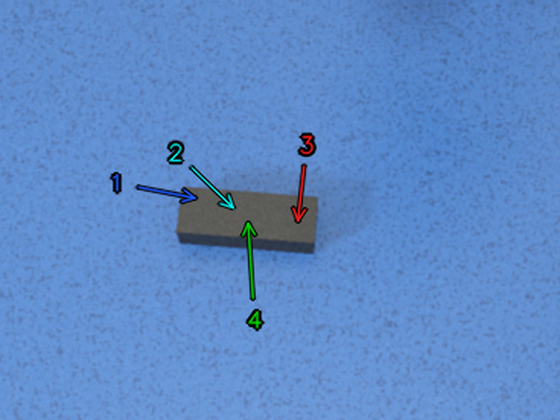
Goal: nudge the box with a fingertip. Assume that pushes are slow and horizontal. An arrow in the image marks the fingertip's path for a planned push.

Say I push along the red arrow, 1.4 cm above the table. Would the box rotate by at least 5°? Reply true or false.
true
